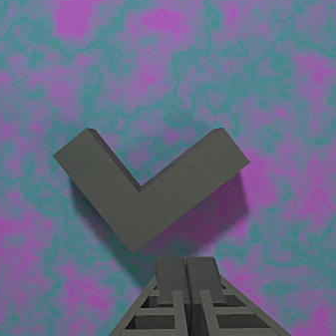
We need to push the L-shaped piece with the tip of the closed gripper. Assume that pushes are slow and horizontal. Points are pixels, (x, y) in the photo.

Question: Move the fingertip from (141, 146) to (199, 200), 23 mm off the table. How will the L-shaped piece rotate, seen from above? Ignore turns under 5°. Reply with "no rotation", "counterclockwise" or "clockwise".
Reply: clockwise
